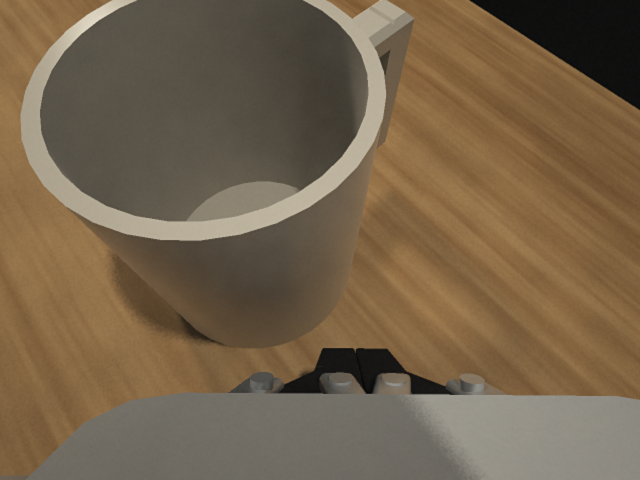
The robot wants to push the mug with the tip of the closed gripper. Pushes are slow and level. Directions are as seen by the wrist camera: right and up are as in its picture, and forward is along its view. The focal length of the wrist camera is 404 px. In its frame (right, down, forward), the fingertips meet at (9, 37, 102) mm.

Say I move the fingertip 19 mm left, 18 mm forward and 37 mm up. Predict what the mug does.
It slides along with almost no turn.
